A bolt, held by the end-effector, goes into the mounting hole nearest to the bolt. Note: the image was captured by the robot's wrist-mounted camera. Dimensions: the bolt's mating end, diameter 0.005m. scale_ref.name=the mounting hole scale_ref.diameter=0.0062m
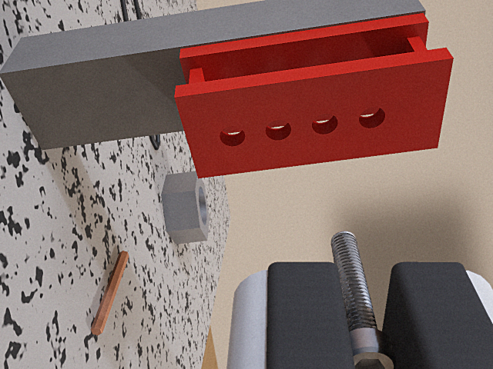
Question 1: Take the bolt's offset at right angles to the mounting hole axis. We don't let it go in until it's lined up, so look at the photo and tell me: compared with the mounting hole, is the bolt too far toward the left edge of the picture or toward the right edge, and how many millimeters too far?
Toward the left edge, 1.9 mm
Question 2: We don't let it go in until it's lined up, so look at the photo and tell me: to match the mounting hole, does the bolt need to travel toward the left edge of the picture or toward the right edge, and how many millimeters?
Toward the right edge, 1.9 mm
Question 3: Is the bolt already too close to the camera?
No
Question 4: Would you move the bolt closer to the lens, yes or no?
Yes
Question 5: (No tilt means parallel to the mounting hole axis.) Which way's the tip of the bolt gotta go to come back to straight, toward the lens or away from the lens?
Toward
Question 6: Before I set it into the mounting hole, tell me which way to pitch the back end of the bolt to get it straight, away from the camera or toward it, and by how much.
Away from the camera by 13°
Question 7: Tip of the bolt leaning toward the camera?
No
